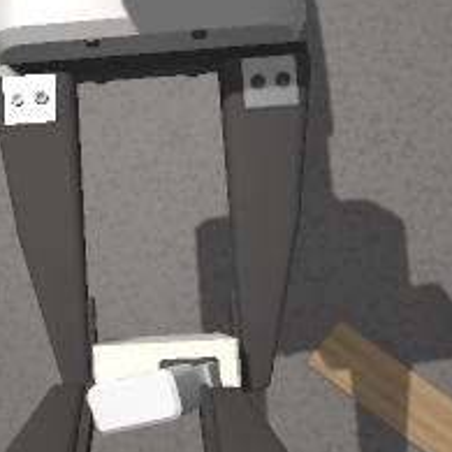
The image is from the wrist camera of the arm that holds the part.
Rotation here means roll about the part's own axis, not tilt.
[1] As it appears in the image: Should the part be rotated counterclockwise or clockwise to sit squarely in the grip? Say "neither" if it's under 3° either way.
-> Clockwise
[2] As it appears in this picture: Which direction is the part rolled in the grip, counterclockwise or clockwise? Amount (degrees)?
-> 15° counterclockwise
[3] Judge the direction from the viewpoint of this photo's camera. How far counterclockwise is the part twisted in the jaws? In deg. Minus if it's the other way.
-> +15
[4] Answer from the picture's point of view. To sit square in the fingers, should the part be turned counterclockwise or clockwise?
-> Clockwise
